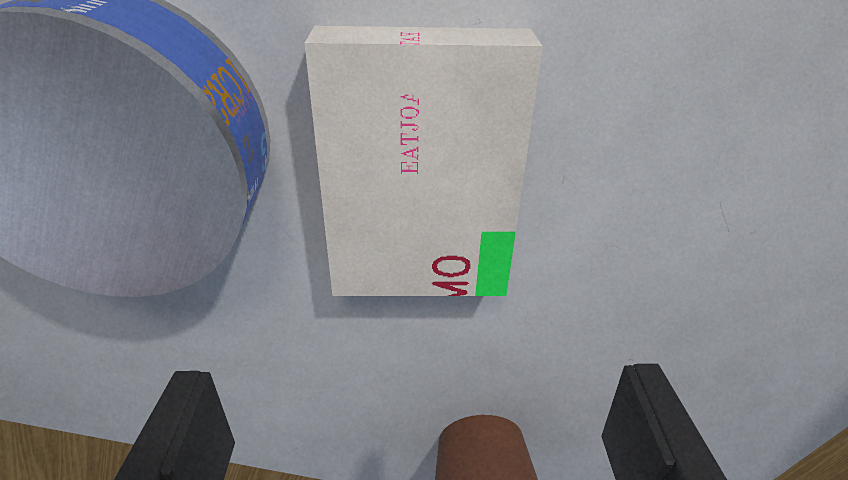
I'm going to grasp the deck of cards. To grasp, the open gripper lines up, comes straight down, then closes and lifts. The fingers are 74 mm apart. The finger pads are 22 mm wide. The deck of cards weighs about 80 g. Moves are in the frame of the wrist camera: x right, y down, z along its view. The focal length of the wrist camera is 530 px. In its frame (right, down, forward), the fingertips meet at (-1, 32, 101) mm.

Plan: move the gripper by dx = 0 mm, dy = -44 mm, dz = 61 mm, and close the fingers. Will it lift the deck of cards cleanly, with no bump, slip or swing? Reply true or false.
false

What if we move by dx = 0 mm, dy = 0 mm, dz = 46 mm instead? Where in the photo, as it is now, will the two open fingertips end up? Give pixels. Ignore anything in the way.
(286, 355) and (553, 351)

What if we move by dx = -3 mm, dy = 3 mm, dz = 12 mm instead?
(230, 402) and (576, 397)

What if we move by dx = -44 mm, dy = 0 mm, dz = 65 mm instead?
(161, 342) and (399, 338)

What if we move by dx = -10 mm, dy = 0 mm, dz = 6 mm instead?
(183, 398) and (549, 392)

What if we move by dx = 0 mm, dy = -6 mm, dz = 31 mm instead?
(270, 342) and (566, 338)
